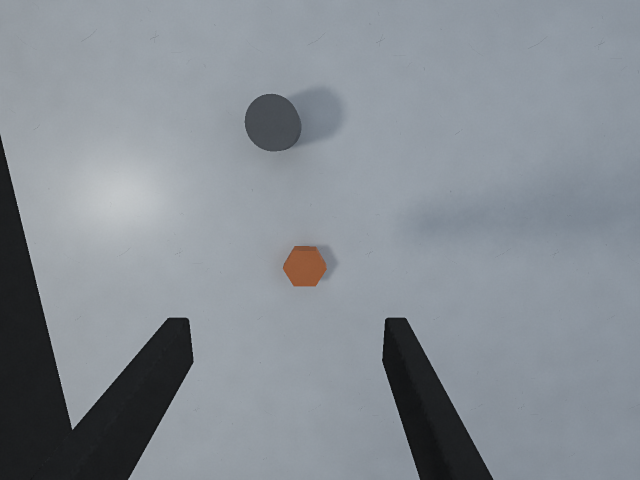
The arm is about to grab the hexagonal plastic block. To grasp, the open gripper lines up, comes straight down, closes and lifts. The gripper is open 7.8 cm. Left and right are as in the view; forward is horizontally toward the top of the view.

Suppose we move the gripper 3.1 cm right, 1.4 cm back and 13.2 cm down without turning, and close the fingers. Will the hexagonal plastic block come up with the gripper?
No

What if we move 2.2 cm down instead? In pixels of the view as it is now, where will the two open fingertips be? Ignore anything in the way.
(208, 314) and (374, 314)

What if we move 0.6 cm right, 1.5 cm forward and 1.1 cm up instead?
(192, 322) and (408, 321)

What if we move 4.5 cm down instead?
(221, 292) and (366, 292)

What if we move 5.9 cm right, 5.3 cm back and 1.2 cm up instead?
(337, 468) and (522, 466)
